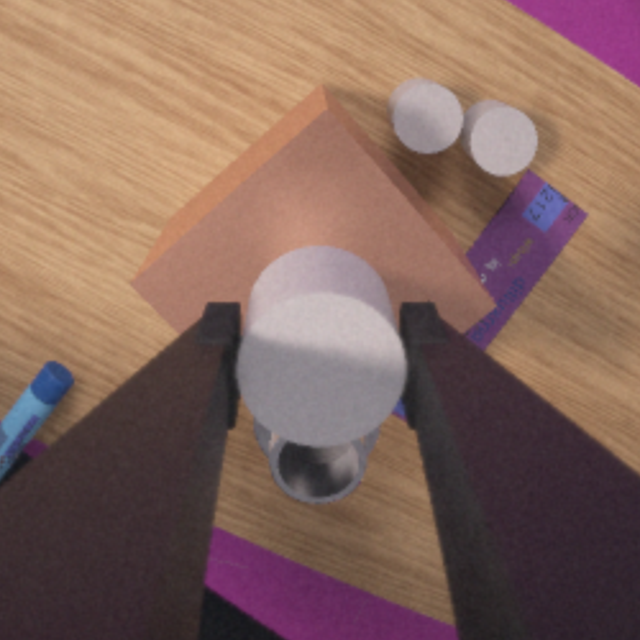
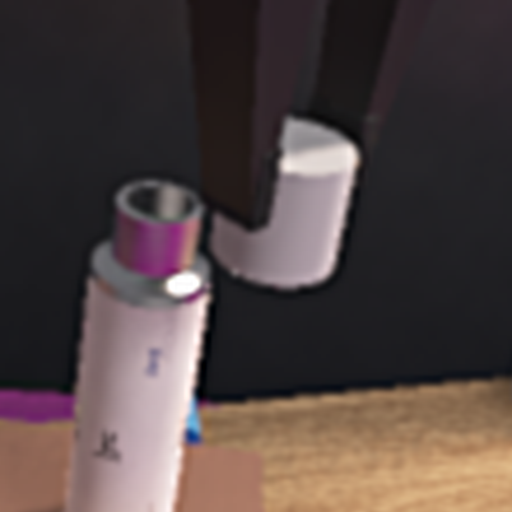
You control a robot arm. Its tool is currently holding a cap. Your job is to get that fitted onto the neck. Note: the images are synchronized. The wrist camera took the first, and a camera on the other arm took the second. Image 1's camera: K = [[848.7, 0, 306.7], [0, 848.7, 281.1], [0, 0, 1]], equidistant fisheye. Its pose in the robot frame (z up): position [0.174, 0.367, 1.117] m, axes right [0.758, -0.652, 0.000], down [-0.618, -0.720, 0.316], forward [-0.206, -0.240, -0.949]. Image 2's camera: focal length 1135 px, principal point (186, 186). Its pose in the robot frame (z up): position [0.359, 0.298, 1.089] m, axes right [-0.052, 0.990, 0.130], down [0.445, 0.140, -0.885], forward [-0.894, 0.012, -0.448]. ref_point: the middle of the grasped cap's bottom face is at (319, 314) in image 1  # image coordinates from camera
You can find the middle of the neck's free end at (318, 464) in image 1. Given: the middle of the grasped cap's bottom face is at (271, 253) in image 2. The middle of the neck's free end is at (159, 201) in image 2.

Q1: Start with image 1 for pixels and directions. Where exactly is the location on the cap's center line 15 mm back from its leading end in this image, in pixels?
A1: (320, 344)
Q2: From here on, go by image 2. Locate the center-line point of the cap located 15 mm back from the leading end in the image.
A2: (283, 194)
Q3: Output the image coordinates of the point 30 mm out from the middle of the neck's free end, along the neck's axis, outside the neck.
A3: (175, 86)
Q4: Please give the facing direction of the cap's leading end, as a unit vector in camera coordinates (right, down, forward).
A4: [-0.13, 0.88, 0.45]
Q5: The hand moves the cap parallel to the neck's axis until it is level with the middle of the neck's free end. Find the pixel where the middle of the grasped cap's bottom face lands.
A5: (269, 264)
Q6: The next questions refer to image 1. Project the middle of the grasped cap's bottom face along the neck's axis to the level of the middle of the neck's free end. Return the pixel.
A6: (319, 309)
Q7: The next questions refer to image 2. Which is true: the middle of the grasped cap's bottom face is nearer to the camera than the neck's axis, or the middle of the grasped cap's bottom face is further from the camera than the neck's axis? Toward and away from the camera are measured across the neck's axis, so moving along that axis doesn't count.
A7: nearer
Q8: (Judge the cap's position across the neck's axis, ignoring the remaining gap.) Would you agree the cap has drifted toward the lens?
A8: Yes
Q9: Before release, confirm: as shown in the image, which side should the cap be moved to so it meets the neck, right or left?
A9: Left
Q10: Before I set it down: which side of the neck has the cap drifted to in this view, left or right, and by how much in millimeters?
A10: Right, 27.5 millimeters
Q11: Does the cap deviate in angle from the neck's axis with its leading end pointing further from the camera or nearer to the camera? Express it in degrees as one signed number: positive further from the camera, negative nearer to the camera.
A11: 0
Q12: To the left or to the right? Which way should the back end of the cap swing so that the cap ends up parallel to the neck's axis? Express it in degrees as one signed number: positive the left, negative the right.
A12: 0
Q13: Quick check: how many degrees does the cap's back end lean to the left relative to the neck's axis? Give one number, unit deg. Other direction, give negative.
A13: 0
